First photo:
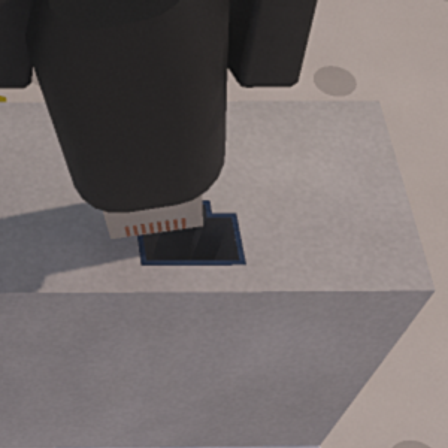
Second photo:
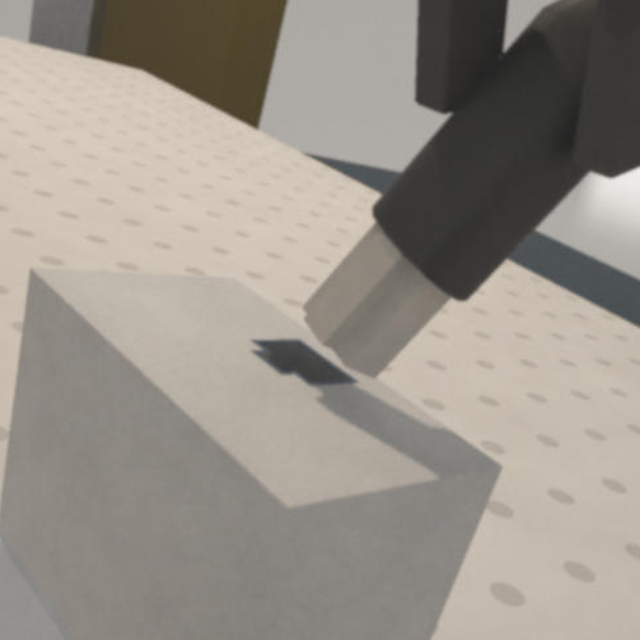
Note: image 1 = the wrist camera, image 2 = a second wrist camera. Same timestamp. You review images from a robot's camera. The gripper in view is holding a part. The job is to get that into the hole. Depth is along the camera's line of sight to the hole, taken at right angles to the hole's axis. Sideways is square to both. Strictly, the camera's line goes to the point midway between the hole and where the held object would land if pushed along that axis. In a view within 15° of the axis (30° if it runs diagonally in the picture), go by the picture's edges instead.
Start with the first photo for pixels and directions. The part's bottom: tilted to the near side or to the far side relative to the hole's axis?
Far side

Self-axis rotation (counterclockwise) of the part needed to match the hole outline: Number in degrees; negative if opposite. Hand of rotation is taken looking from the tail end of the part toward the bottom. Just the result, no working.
0

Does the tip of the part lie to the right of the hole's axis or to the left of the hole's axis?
Left
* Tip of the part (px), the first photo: (154, 209)
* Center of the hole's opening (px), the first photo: (189, 238)
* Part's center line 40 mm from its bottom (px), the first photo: (129, 47)
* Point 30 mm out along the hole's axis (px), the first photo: (253, 58)
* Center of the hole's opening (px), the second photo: (304, 361)
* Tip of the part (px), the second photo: (337, 343)
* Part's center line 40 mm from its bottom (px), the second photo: (564, 92)
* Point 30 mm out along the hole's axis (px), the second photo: (367, 139)
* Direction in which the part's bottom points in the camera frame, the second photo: [-0.66, 0.68, 0.32]
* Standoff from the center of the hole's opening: 0.005 m
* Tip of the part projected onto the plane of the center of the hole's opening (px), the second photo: (326, 380)
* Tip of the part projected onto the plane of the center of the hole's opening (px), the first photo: (146, 235)
